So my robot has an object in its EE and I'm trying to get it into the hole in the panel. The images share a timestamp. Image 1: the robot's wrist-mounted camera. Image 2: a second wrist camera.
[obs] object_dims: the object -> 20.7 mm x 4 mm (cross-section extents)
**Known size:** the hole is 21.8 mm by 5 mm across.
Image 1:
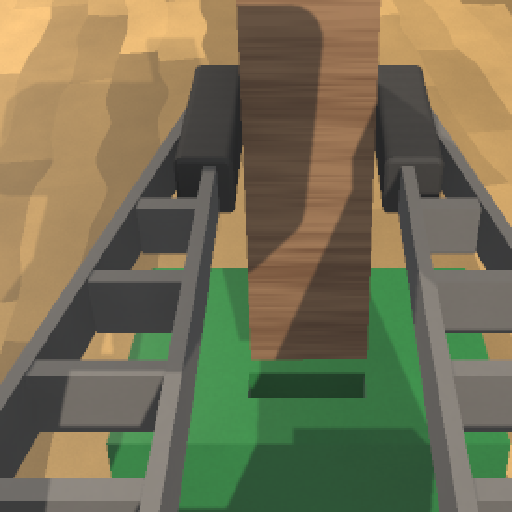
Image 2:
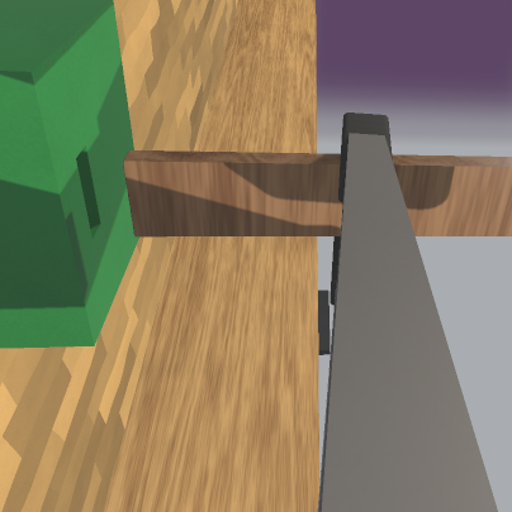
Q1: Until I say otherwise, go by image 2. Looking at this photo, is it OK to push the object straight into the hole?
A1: Yes. It's lined up and straight, so slide it straight in.
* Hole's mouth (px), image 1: [307, 385]
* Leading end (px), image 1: [309, 350]
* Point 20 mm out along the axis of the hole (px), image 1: [306, 304]
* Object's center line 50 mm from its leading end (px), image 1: [308, 118]
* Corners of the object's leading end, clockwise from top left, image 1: [252, 341], [365, 341], [366, 360], [251, 360]
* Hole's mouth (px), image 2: [89, 193]
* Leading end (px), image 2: [131, 194]
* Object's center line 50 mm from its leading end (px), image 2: [357, 196]
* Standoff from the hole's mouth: 8.7 mm
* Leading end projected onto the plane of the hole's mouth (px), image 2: [89, 194]
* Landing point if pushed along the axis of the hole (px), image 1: [309, 385]
